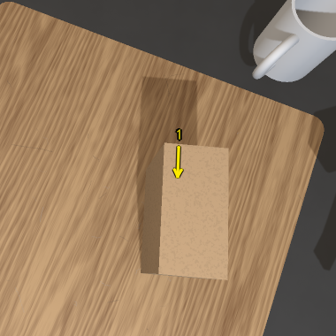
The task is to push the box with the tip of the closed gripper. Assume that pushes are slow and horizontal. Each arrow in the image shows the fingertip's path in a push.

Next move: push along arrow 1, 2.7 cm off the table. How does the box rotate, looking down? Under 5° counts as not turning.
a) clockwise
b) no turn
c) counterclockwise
b
